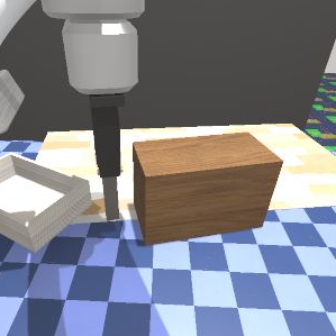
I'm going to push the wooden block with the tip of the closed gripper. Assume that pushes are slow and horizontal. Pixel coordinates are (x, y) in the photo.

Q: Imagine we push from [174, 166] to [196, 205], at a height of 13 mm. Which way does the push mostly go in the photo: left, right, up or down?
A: down

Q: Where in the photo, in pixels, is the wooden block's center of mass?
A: [199, 185]

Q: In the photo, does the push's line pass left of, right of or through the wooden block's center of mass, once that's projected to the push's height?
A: Through it

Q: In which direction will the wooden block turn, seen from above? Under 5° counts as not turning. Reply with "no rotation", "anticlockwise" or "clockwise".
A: no rotation
